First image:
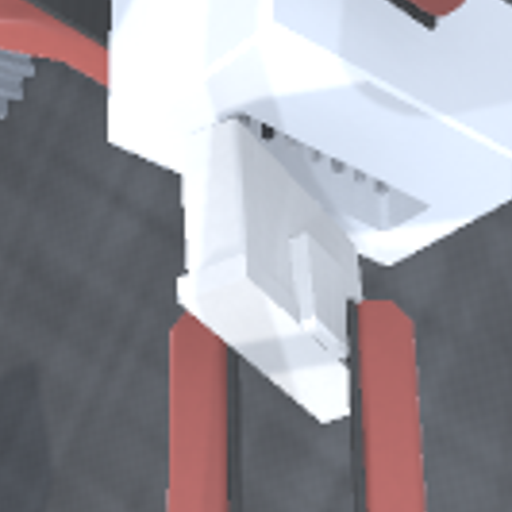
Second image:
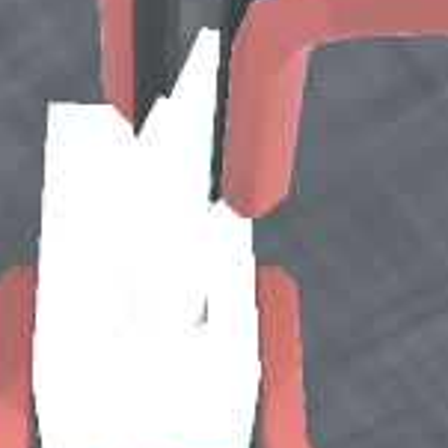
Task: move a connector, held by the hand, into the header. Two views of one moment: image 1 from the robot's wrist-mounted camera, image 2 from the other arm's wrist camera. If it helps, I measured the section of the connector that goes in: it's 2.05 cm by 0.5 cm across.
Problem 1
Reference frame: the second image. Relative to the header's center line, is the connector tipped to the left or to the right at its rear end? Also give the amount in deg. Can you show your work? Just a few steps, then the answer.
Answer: Leading end at (200, 240)
10 mm back along its center line: (194, 170)
If it were straight, that would be at (204, 169)
The difference has a component of 10.5 px to the left
At about 12.08 px/mm, that's 10.5 / 12.08 = 0.9 mm
Its rear end leans asin(0.9 / 10) = 5° that way, so its leading end points to the right
Answer: Left, 5°

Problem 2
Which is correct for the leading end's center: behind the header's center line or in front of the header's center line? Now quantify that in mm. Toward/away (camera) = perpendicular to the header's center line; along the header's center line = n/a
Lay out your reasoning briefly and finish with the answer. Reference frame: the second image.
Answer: The second image: leading end at (200, 240), header at (174, 226)
The first image: leading end at (272, 193), header at (316, 175)
Let g be the gap along the axis, d the offset away from the second image's camera, and s the offset to the right in the second image
s ≈ 2.3 mm
In the second image it looks -1.1 mm out along the axis: 0.59 g + 0.81 d - 0.01 s = -1.1
In the first image it looks 1.3 mm out along the axis: 0.84 g + 0.4 d + 0.37 s = 1.3
Solving: g = 1.8 mm, d = -2.6 mm
Answer: In front, 2.6 mm

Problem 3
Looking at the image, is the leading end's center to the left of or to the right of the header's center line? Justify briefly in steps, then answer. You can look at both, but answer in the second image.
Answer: Leading end at (200, 240), header at (174, 226)
Gap along the axis ≈ 1.7 mm
Pushed straight in, it lands at (199, 251)
Its miss has a component of 25.9 px to the right
Scale that way ≈ 11.01 px/mm
Offset = 25.9 / 11.01 = 2.4 mm
Answer: Right

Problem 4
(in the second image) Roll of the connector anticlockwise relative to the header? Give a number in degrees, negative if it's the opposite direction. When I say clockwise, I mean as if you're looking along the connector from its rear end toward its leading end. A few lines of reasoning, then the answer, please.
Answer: Across its leading end, its midline runs from (173, 233) to (226, 246)
Matched to the header, that would run from (172, 241) to (228, 238)
So it's rolled about 20° clockwise
Answer: -20

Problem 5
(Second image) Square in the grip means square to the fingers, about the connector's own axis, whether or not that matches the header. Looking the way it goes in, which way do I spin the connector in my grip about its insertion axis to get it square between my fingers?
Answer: Clockwise
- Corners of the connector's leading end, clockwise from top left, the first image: (177, 137), (235, 113), (358, 244), (305, 263)
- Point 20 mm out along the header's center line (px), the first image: (325, 402)
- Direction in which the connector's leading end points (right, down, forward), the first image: [-0.11, -0.85, 0.52]
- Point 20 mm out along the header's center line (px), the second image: (179, 75)
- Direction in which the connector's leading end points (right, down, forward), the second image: [0.03, 0.58, 0.82]
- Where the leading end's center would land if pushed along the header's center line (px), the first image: (272, 175)

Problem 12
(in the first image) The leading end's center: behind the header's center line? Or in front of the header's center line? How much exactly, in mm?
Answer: In front, 0.3 mm
